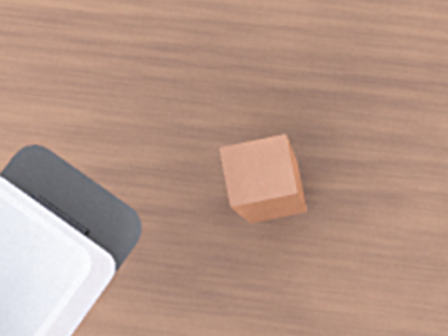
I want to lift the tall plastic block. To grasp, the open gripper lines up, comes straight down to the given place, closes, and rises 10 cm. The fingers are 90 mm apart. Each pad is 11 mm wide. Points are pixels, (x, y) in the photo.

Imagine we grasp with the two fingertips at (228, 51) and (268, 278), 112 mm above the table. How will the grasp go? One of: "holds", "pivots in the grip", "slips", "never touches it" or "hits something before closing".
never touches it
